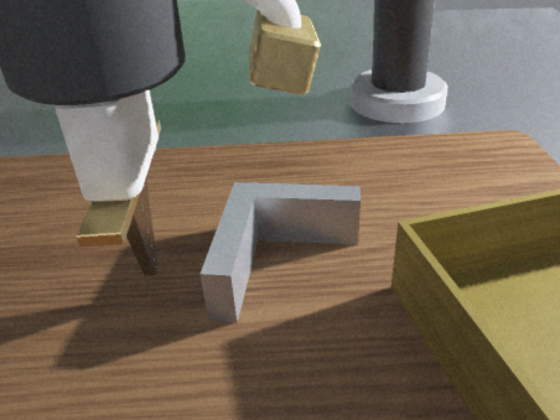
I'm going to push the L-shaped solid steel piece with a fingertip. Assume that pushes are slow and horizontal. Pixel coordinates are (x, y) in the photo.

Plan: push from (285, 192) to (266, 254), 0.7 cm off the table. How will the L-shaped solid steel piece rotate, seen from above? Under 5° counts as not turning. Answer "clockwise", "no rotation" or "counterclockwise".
no rotation
